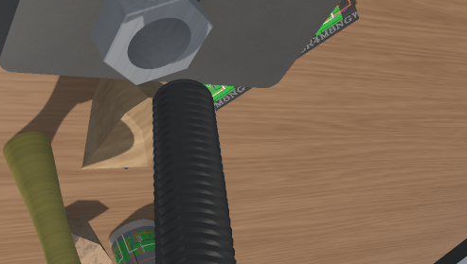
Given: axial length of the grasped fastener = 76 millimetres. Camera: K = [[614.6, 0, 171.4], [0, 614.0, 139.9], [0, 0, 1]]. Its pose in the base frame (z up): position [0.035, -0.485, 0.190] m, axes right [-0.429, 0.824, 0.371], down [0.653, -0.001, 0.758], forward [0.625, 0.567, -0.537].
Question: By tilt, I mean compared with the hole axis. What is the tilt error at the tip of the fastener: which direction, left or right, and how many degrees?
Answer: Right, 14.3°
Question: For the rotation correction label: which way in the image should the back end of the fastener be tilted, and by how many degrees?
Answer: Right, 14.3°
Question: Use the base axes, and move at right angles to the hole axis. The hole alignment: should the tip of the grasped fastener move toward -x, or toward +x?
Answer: -x
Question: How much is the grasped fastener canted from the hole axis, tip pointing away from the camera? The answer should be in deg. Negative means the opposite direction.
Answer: 18.1
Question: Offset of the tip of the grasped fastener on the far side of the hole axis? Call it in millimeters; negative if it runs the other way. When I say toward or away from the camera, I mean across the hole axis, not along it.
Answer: 7.3
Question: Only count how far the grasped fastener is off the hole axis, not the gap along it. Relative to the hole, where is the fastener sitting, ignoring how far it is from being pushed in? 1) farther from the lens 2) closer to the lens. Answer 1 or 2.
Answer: 1
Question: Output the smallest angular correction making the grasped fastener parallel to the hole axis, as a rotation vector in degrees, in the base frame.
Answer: [-23, 2, 0]
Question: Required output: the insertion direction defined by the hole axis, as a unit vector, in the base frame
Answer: [0.00, 0.00, -1.00]
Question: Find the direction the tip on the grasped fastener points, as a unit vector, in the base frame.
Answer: [0.03, 0.39, -0.92]
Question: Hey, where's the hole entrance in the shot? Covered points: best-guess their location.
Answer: (159, 44)
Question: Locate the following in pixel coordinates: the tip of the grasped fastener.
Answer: (182, 102)
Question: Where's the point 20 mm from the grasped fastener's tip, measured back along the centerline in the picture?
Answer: (187, 156)
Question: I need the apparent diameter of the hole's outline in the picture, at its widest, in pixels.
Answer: 68 px
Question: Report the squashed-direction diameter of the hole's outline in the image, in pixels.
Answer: 45 px
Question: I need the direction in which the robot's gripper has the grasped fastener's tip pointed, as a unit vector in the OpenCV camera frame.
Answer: [-0.04, -0.68, 0.74]
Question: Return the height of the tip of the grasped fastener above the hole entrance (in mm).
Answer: 14.3 mm
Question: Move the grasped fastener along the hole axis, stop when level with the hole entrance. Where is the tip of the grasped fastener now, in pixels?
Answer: (162, 63)
